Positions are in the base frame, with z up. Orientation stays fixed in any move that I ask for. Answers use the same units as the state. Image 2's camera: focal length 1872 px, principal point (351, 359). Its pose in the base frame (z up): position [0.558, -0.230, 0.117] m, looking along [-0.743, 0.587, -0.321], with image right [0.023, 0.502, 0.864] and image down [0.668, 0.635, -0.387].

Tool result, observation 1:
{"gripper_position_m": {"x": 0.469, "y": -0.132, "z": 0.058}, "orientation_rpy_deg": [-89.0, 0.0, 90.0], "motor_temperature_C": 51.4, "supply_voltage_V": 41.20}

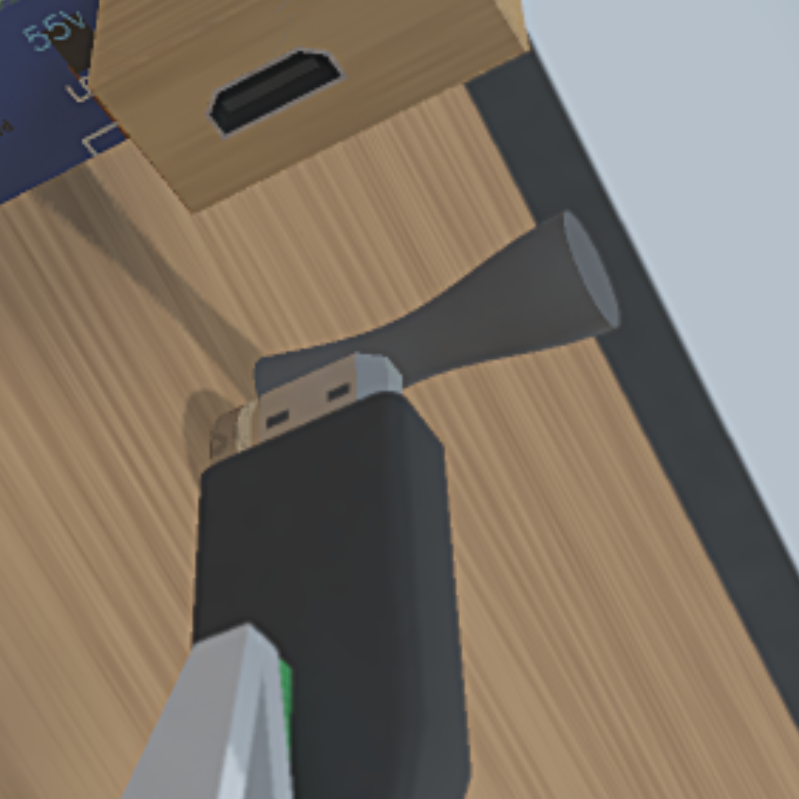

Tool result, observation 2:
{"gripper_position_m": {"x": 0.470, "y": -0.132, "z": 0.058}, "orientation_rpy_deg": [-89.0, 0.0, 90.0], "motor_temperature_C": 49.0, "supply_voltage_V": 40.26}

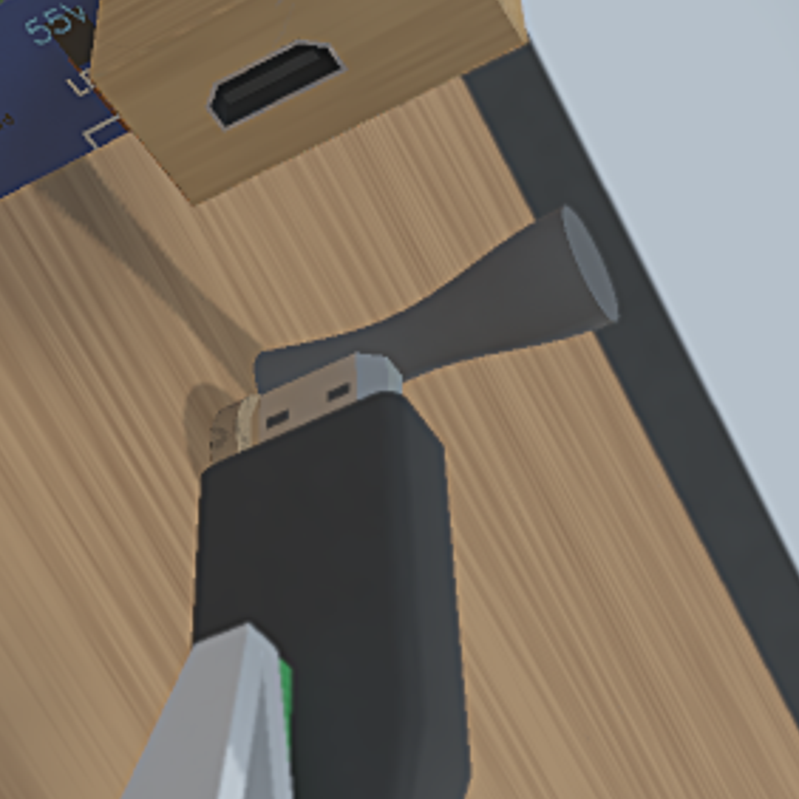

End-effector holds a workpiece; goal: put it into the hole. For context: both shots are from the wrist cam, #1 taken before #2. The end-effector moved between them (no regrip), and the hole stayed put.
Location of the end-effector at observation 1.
{"x": 0.469, "y": -0.132, "z": 0.058}
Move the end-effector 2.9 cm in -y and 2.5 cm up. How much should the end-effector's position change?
{"x": 0.000, "y": -0.029, "z": 0.025}
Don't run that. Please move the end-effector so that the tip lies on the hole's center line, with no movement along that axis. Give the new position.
{"x": 0.470, "y": -0.137, "z": 0.056}
